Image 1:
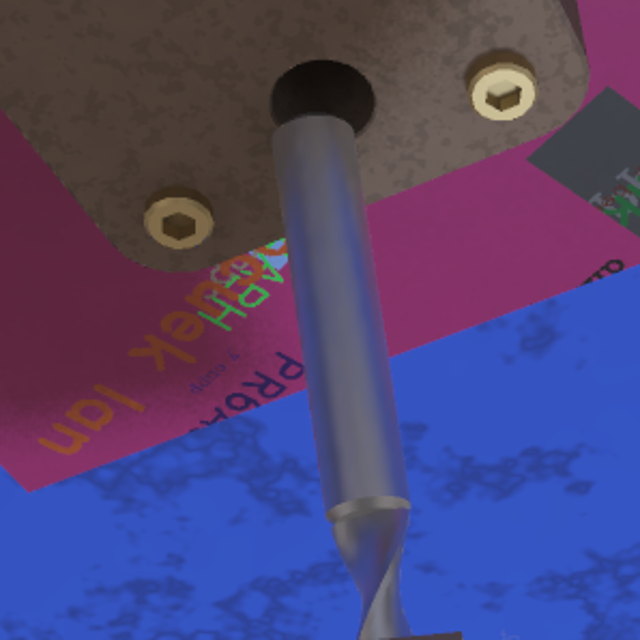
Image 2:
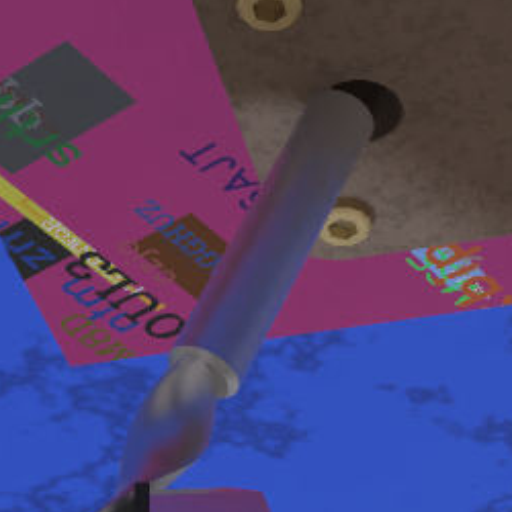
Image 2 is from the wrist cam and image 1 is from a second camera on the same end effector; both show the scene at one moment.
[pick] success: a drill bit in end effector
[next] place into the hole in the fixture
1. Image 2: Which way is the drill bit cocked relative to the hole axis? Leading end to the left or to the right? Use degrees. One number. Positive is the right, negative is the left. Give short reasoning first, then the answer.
Leading end at (343, 111)
30 mm back along its center line: (177, 420)
If it were straight, that would be at (340, 445)
The difference has a component of 164.6 px to the left
At about 15.34 px/mm, that's 164.6 / 15.34 = 10.7 mm
Its back end leans asin(10.7 / 30) = 21° that way, so its leading end points to the right
So: 21

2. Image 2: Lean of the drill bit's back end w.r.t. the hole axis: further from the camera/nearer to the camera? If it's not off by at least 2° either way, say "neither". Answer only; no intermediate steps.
neither

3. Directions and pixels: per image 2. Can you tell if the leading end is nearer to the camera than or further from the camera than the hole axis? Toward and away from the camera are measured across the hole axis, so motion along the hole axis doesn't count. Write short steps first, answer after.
Image 2: leading end at (343, 111), hole at (357, 113)
Image 1: leading end at (311, 130), hole at (323, 104)
Let g be the gap along the axis, d the offset away from image 2's camera, and s the offset to the right in image 2
s ≈ -1.1 mm
In image 2 it looks -0.1 mm out along the axis: 0.71 g + 0.71 d = -0.1
In image 1 it looks -0.9 mm across the axis (right is positive): 0.98 d - 0.2 s = -0.9
Solving: g = 1.0 mm, d = -1.1 mm
So: Nearer

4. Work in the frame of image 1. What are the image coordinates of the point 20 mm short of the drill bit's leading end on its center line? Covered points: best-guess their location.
(355, 422)

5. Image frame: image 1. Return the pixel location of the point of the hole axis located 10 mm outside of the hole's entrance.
(331, 212)

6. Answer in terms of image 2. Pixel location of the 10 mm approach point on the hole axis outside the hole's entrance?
(357, 214)

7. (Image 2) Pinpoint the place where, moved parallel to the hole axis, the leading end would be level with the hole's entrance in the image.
(343, 103)

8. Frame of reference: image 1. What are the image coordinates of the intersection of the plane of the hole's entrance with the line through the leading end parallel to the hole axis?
(311, 120)

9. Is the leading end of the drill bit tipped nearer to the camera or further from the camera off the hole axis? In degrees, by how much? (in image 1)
21° nearer
